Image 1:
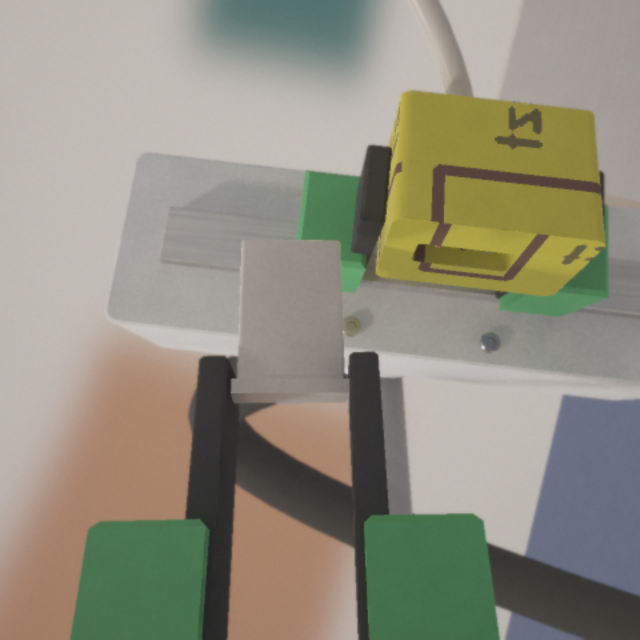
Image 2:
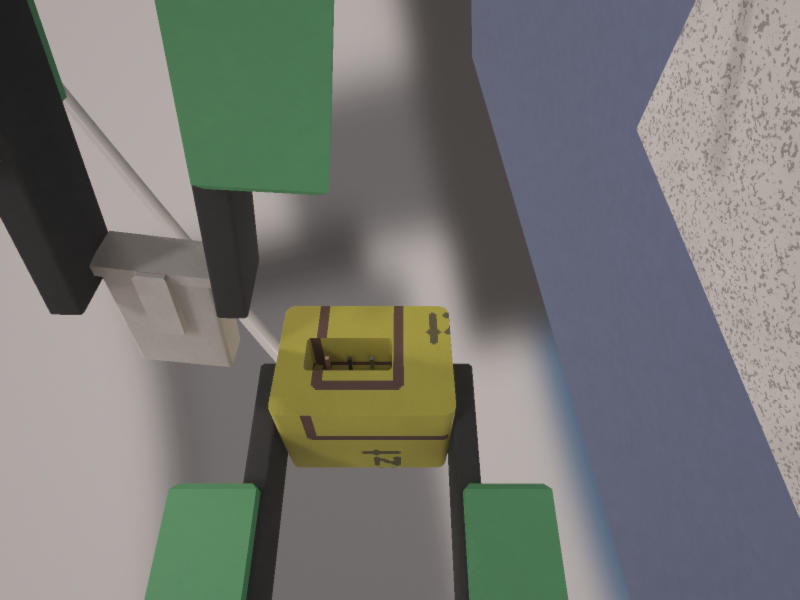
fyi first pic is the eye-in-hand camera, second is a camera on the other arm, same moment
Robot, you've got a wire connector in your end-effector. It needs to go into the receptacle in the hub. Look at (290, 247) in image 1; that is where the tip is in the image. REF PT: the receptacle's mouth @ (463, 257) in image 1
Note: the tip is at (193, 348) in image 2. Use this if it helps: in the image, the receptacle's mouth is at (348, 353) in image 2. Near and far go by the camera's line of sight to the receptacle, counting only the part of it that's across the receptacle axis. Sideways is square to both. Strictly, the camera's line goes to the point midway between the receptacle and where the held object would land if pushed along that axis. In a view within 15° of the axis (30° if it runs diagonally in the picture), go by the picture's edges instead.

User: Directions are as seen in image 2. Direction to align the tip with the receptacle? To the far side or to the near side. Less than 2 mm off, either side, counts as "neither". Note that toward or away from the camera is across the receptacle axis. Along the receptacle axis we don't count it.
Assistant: near side

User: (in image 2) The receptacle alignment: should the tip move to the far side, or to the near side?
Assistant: near side

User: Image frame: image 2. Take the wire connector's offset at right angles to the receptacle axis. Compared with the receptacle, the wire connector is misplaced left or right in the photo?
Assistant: Left

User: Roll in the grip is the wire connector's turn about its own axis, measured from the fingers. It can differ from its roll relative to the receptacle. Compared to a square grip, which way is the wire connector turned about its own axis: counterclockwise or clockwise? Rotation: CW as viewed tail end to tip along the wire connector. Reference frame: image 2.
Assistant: clockwise

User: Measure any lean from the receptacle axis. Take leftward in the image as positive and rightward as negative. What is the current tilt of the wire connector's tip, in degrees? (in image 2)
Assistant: 7°

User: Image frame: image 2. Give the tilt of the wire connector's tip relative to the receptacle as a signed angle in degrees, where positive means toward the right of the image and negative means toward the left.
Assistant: -7°

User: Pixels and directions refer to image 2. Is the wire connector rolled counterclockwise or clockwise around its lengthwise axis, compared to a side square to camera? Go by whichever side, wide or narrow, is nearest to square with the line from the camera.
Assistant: clockwise
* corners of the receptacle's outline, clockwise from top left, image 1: (418, 243), (519, 254), (505, 271), (410, 260)
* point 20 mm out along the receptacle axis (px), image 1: (461, 379)
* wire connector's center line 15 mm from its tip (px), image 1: (290, 337)
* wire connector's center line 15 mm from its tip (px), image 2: (174, 295)
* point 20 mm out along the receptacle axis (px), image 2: (338, 281)
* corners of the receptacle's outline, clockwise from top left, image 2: (307, 337), (392, 337), (392, 370), (302, 370)
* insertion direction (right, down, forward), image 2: [0.00, 0.64, 0.77]
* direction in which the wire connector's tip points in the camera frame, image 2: [-0.13, 0.63, 0.76]
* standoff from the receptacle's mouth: 1.8 mm
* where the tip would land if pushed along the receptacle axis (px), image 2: (196, 353)
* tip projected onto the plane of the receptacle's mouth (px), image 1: (292, 237)

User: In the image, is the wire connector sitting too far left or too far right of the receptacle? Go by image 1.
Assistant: Left

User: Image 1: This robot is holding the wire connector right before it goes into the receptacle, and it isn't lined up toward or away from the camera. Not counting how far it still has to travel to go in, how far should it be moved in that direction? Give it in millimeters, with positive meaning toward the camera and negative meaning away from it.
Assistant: -2.6 mm

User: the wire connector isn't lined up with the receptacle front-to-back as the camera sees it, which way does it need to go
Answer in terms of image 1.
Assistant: back, away from the camera
